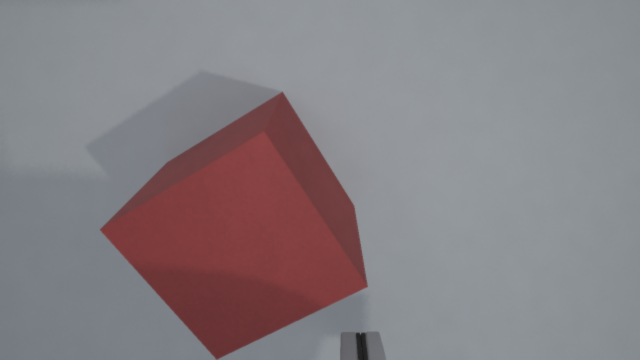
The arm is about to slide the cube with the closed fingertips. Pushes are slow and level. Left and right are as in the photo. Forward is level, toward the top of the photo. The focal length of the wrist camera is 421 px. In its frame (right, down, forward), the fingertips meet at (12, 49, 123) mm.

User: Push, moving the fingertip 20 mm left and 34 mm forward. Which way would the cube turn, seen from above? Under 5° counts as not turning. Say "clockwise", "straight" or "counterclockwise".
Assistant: straight
